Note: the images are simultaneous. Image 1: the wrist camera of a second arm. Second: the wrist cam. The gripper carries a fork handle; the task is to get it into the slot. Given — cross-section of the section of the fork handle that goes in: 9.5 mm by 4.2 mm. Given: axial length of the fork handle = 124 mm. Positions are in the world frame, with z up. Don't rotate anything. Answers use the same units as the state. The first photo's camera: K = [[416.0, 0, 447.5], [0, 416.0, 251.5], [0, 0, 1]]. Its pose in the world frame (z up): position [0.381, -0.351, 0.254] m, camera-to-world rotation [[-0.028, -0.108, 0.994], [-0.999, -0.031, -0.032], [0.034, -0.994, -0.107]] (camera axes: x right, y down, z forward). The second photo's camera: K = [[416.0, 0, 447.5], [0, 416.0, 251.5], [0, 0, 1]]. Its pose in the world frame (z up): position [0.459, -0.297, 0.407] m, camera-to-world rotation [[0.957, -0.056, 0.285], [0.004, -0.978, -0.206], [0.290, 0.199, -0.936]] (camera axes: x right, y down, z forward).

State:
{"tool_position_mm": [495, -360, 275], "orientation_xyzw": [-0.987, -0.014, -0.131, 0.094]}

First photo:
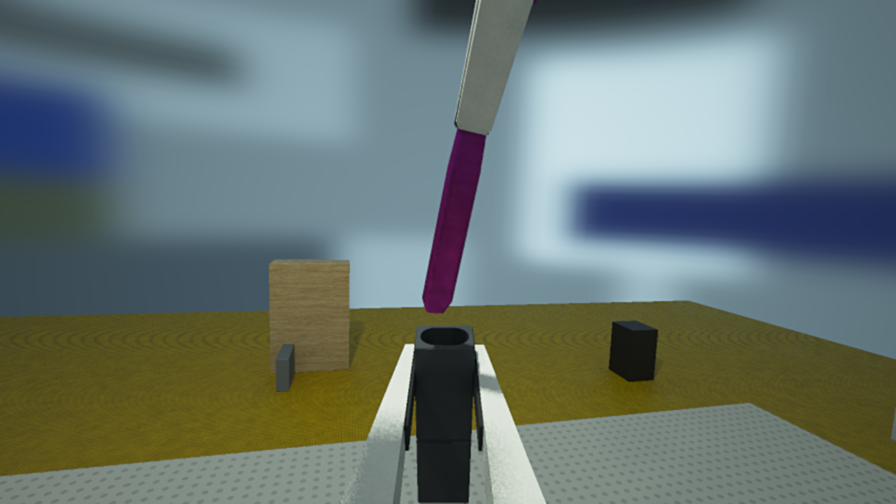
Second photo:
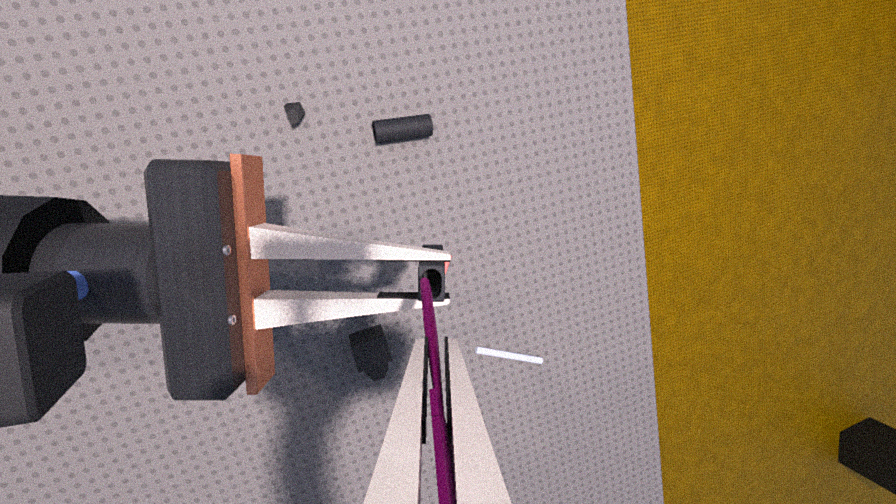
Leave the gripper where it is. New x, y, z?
[495, -360, 275]
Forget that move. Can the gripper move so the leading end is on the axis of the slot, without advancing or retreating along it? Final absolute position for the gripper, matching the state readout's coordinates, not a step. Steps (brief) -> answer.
Now at [495, -360, 275]
Move by [3, -3, 1]
x: 495 + 3 = 498
y: -360 - 3 = -363
z: 275 + 1 = 276
So: [498, -363, 276]
